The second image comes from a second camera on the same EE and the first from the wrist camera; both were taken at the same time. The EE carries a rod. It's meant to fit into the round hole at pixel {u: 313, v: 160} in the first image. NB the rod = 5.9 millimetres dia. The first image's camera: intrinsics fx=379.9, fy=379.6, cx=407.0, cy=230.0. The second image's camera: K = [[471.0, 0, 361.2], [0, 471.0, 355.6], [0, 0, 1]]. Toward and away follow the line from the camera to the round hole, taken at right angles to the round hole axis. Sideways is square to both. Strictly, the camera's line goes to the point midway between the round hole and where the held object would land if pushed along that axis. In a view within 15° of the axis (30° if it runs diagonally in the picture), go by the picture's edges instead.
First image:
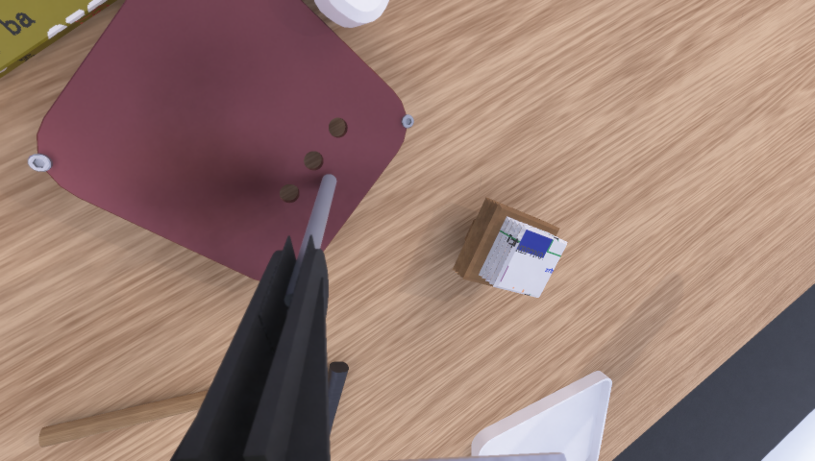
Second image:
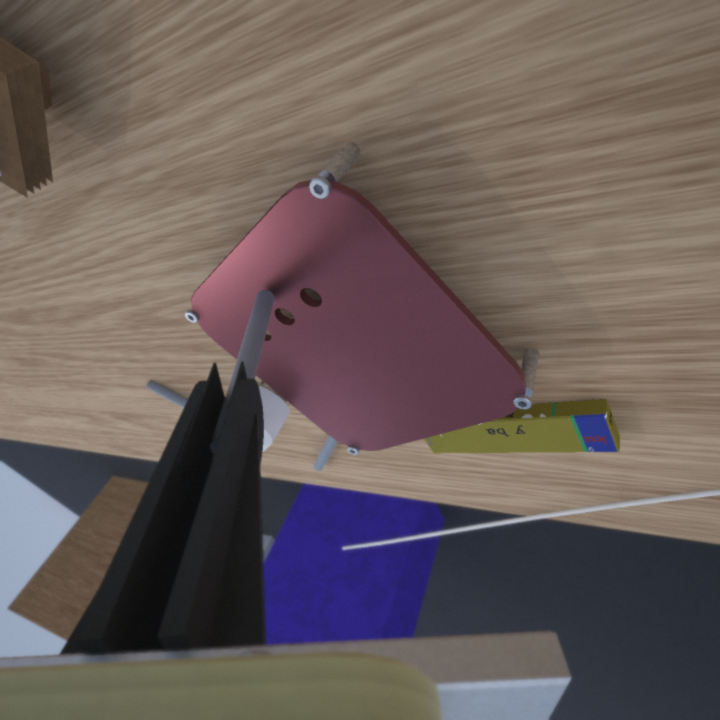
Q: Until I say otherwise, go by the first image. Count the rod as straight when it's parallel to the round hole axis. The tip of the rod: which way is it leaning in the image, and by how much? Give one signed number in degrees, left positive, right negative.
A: -22°

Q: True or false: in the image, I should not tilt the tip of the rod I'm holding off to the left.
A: False

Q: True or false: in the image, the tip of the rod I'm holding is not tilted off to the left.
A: True

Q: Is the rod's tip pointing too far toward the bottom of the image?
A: No

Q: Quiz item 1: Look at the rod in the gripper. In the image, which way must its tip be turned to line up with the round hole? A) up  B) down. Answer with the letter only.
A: B

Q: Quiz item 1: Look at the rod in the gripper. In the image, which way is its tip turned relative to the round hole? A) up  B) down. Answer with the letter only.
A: A

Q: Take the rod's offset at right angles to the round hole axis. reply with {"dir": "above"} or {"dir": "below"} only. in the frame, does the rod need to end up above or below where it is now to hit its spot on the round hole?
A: {"dir": "above"}

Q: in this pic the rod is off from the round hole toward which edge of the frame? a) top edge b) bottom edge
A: b

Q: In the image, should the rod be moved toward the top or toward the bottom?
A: Top

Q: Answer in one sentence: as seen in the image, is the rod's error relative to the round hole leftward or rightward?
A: Its error is rightward.
